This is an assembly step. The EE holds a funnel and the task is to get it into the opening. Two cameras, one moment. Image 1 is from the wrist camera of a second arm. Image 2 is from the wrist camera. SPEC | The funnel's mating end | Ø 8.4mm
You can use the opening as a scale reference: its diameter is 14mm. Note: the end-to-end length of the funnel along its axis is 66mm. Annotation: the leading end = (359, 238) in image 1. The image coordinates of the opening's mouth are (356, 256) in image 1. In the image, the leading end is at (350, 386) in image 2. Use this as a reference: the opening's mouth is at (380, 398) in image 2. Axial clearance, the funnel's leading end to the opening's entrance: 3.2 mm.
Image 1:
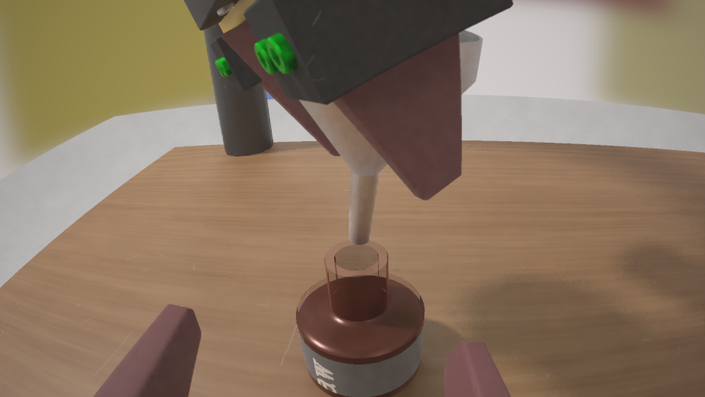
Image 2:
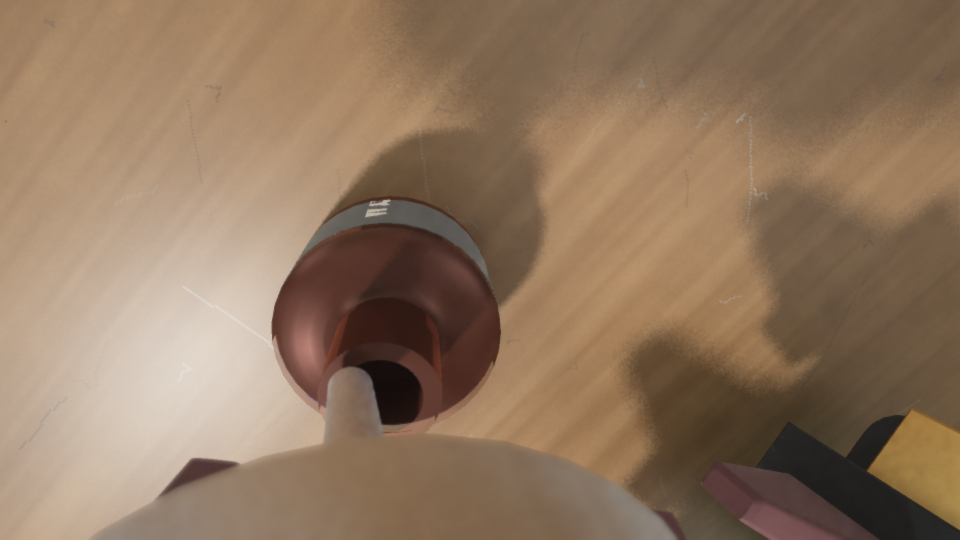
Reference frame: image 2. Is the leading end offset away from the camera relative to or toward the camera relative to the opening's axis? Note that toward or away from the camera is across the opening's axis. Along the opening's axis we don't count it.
toward
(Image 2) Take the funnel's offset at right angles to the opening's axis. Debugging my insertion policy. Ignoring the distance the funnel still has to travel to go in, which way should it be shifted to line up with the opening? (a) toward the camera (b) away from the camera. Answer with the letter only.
b
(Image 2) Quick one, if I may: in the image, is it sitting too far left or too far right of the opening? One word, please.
left
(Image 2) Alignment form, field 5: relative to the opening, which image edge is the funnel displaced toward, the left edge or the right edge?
Left edge
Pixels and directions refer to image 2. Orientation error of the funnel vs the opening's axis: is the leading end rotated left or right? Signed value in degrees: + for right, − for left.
-8
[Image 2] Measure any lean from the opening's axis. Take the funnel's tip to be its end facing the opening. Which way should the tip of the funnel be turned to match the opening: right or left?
Right
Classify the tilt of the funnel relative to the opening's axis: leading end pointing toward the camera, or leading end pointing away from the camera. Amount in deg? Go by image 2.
away, 5°
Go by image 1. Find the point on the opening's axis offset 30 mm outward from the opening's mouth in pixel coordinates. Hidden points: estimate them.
(349, 168)
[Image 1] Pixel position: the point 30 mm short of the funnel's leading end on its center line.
(366, 153)
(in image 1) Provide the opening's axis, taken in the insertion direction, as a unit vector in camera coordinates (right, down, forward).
[0.06, 0.89, 0.46]
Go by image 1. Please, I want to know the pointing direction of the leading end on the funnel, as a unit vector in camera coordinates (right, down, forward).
[-0.06, 0.84, 0.54]
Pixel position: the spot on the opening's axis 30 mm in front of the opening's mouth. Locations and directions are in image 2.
(362, 537)
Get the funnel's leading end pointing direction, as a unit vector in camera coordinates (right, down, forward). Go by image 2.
[-0.23, -0.28, 0.93]
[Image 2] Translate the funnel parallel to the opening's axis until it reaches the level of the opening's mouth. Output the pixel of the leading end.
(352, 376)
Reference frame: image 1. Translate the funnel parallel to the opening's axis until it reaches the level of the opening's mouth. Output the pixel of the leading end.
(359, 246)
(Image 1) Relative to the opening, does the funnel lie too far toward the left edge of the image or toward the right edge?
It lies too far toward the right edge.
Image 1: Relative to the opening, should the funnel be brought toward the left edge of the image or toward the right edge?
It should be brought toward the left edge.
